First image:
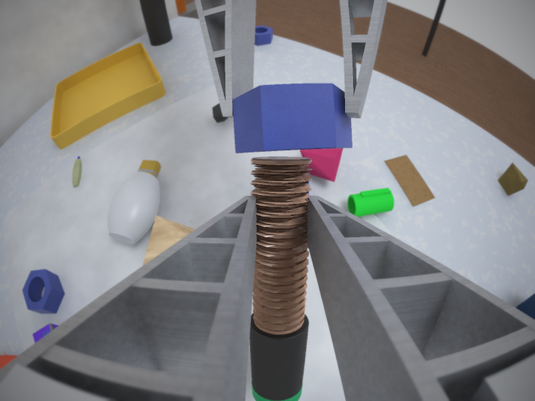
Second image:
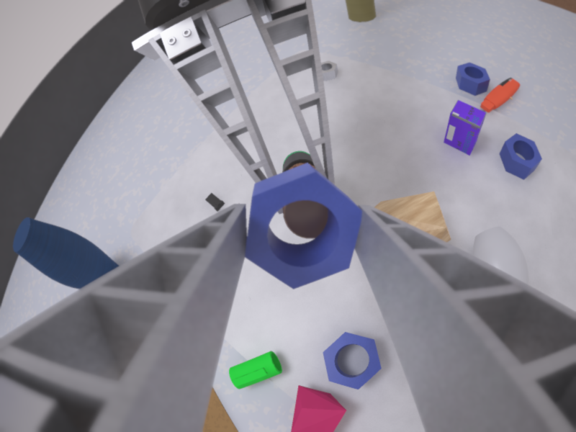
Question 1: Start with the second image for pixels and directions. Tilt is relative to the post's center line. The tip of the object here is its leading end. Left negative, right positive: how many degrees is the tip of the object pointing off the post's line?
-4°
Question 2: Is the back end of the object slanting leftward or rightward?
It slants rightward.
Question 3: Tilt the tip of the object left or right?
Right
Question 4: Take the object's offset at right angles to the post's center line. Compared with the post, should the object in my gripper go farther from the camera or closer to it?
It should go farther from the camera.
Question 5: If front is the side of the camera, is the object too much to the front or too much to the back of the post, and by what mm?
Too much to the front, 1.1 mm.
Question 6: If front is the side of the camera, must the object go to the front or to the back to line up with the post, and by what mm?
To the back, 1.1 mm.
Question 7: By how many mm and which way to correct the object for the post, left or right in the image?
5.3 mm right
